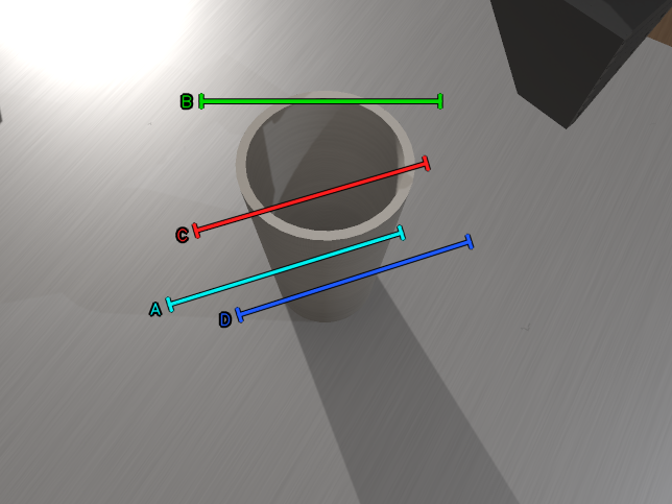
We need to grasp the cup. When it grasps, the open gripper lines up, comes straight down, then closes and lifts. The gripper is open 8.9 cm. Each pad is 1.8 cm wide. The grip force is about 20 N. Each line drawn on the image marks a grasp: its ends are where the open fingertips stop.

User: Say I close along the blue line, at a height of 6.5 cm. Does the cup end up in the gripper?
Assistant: No
